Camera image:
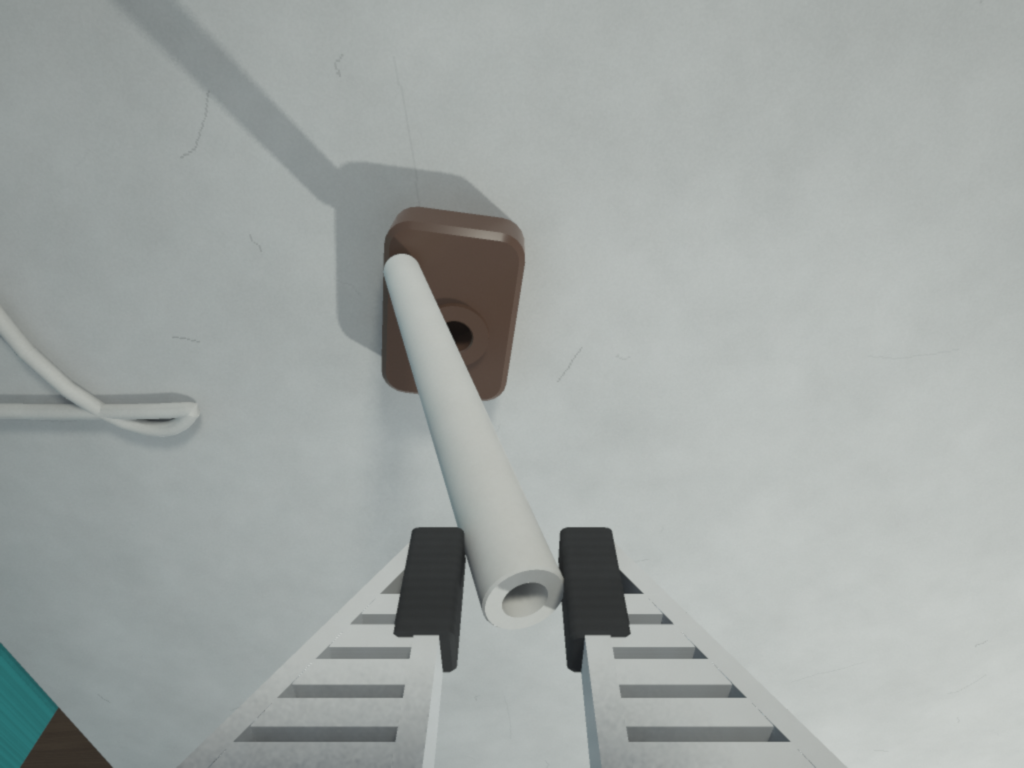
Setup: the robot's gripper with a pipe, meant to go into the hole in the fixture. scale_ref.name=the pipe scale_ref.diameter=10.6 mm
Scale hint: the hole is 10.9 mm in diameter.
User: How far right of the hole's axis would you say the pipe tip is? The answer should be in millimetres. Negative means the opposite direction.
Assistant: -20.2
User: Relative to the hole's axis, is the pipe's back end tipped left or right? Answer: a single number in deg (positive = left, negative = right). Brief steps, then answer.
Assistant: Leading end at (402, 271)
50 mm back along its center line: (429, 343)
If it were straight, that would be at (367, 357)
The difference has a component of 56.4 px right
At about 4.59 px/mm, that's 56.4 / 4.59 = 12.3 mm
Its back end leans asin(12.3 / 50) = 14° that way, so its leading end points left
Answer: -14
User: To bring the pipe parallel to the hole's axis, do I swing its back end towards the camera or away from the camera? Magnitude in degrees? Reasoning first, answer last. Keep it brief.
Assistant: Leading end at (402, 271)
50 mm back along its center line: (429, 343)
If it were straight, that would be at (367, 357)
The difference has a component of 24.9 px towards the camera
At about 3.86 px/mm, that's 24.9 / 3.86 = 6.5 mm
Its back end leans asin(6.5 / 50) = 7° that way, so its leading end points away from the camera
Answer: 7° away
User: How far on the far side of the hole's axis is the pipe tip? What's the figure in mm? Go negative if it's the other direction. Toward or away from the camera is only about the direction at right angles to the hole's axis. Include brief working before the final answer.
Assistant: Leading end at (402, 271), hole at (454, 337)
Gap along the axis ≈ 1.6 mm
Pushed straight in, it lands at (402, 269)
Its miss has a component of 50.8 px towards the camera
Scale that way ≈ 2.96 px/mm
Offset = 50.8 / 2.96 = 17.2 mm
Answer: -17.2
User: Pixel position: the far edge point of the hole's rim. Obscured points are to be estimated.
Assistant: (450, 351)
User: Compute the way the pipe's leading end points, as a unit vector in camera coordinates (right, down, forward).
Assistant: [-0.27, -0.48, 0.84]
